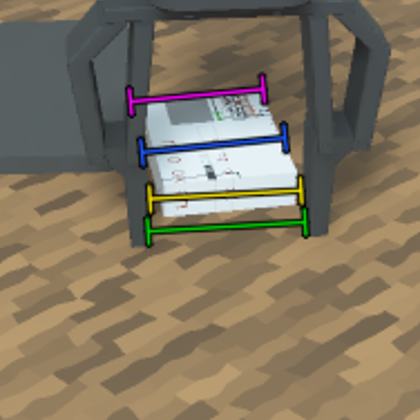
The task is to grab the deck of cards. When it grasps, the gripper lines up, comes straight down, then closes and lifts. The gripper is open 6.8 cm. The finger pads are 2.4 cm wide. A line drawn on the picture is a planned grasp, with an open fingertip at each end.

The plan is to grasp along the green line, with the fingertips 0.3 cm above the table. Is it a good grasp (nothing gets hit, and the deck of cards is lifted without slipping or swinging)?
No.
